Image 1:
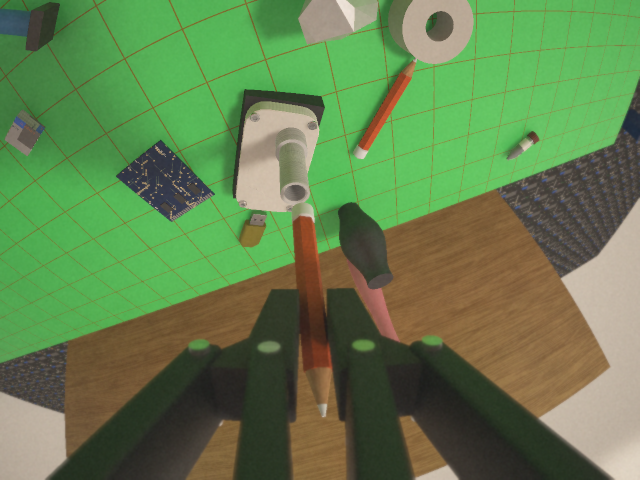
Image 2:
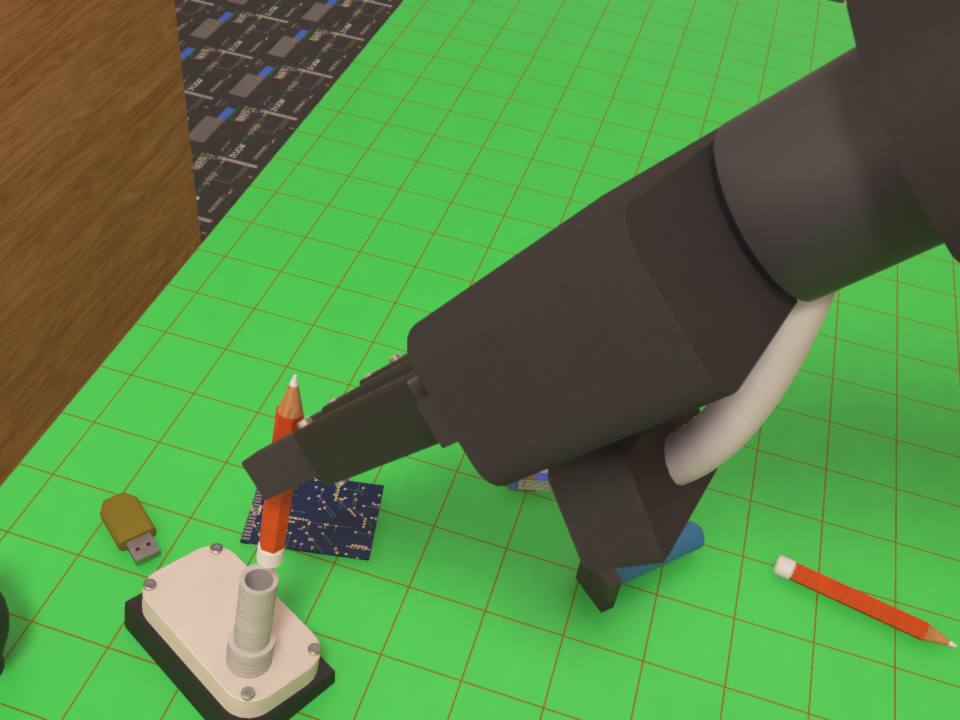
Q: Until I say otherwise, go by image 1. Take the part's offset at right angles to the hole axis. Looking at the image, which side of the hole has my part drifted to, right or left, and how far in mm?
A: Right, 2.6 mm

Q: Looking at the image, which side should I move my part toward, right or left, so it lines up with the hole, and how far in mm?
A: Left, 2.6 mm

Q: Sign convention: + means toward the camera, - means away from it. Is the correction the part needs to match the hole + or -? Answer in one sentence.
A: The correction is -.

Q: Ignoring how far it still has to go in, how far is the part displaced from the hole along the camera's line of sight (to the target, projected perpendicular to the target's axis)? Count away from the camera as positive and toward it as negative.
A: -4.7 mm
